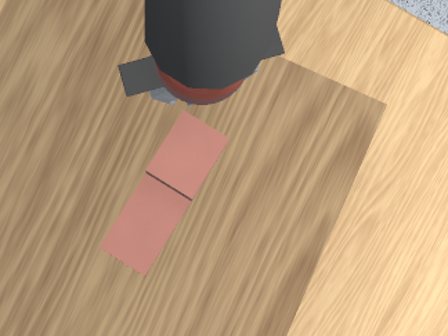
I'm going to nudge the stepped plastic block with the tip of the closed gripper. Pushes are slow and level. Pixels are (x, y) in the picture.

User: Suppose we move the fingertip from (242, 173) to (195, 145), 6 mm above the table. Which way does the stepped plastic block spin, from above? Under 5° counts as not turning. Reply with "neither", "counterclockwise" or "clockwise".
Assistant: counterclockwise
